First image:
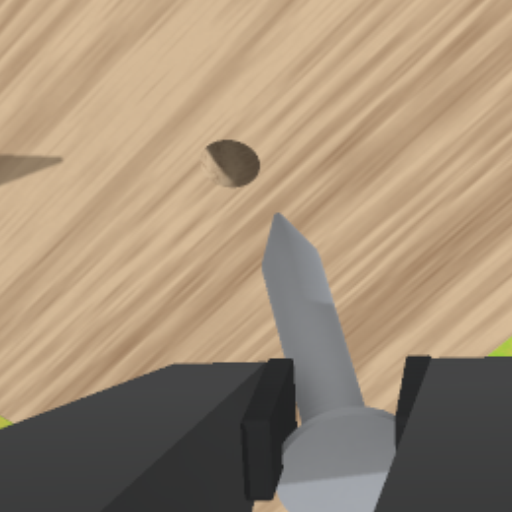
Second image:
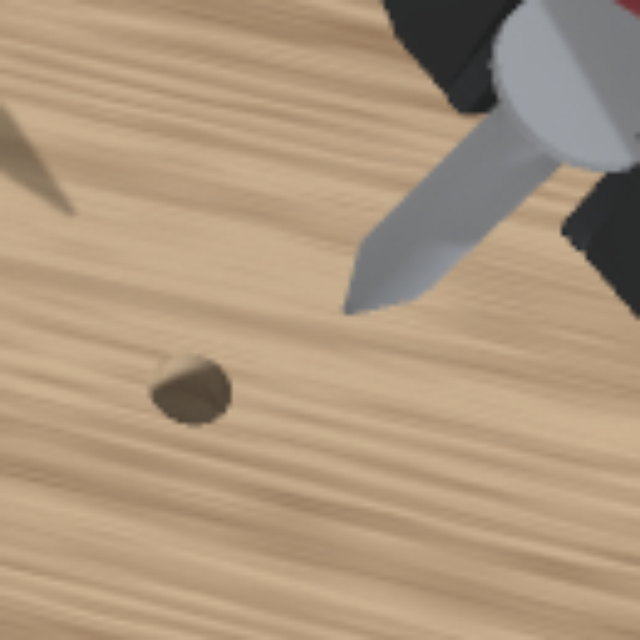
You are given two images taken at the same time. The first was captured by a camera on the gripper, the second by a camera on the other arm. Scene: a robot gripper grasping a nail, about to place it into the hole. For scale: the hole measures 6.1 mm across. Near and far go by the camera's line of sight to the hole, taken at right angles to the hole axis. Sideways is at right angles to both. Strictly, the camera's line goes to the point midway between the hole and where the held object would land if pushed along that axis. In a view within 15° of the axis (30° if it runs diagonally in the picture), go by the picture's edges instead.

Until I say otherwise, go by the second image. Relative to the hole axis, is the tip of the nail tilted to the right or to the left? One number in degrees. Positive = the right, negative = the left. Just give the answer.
-14

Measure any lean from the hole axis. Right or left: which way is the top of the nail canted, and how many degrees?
Right, 14 degrees

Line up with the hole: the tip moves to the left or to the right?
left

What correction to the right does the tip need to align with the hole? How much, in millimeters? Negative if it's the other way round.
-9

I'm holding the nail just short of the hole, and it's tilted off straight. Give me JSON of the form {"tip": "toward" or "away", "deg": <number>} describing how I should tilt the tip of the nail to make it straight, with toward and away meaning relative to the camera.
{"tip": "toward", "deg": 4}
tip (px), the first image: [277, 216]
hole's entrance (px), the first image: [229, 164]
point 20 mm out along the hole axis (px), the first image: [210, 294]
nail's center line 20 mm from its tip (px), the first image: [312, 341]
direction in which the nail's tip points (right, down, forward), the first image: [-0.26, -0.60, 0.76]
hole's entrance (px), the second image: [190, 388]
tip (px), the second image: [348, 310]
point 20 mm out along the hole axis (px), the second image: [232, 241]
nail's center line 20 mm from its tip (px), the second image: [467, 194]
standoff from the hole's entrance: 16 mm
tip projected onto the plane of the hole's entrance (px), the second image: [309, 424]
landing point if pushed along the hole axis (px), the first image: [289, 115]
